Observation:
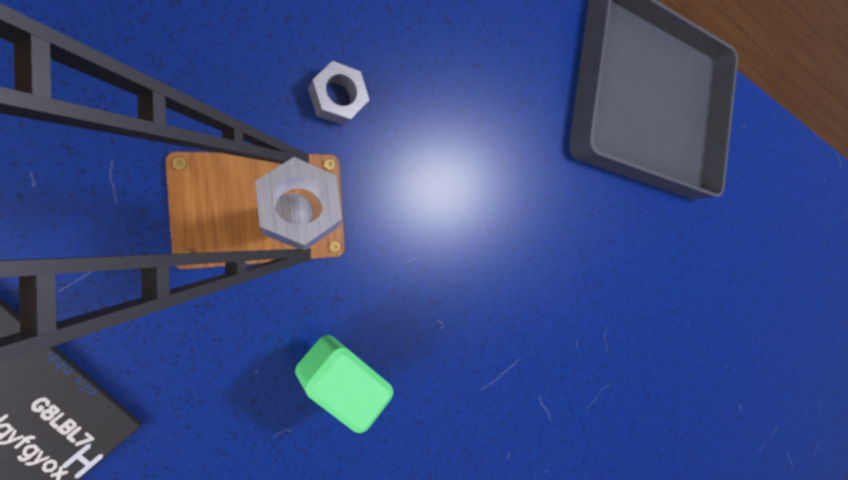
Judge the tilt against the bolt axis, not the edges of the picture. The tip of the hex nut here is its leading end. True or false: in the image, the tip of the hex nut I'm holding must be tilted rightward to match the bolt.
False
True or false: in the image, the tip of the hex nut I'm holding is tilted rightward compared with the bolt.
True
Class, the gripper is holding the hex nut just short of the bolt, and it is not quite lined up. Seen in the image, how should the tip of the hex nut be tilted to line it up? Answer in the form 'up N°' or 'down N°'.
up 10°
